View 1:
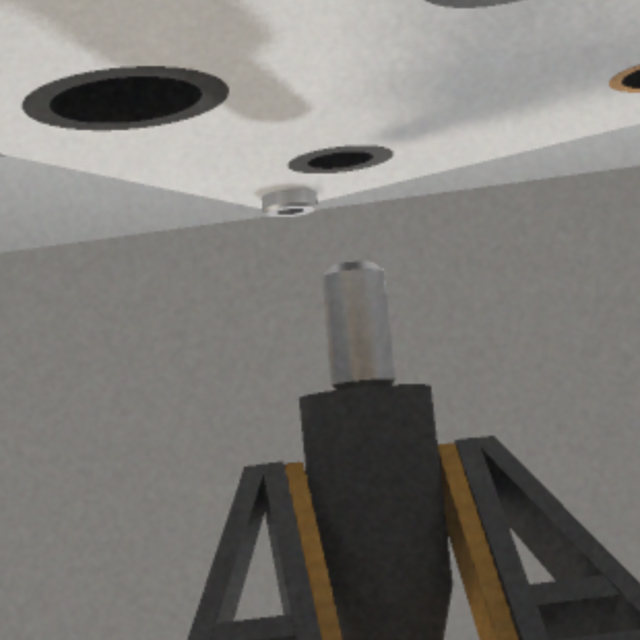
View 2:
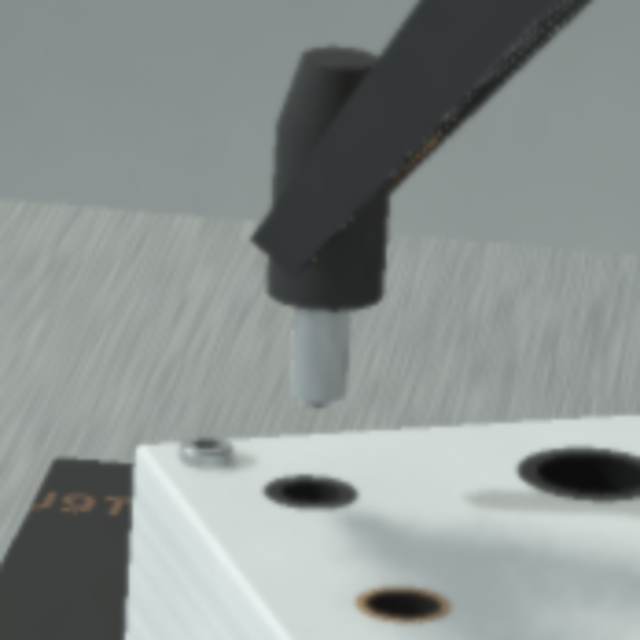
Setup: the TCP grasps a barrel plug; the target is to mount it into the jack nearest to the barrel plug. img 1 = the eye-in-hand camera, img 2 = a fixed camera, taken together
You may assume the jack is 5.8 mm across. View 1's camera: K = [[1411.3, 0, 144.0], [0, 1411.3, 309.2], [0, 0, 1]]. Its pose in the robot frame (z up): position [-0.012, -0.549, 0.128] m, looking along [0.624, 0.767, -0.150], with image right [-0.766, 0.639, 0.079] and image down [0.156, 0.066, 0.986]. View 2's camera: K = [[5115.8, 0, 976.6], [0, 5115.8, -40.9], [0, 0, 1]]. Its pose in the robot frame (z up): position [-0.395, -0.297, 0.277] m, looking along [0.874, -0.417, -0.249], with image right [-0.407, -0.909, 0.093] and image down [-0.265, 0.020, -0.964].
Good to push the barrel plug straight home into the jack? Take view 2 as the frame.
Yes. It's lined up and straight, so slide it straight in.
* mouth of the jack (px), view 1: (340,159)
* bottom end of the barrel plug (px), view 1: (351,265)
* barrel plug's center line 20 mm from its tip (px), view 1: (375,498)
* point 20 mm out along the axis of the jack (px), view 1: (363,387)
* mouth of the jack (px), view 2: (310,492)
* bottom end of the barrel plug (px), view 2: (317,400)
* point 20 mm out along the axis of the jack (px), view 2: (323,296)
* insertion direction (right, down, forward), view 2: [-0.09, 0.96, 0.25]
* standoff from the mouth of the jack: 9.5 mm
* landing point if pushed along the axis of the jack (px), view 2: (311,492)
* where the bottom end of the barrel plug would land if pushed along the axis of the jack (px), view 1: (340,159)
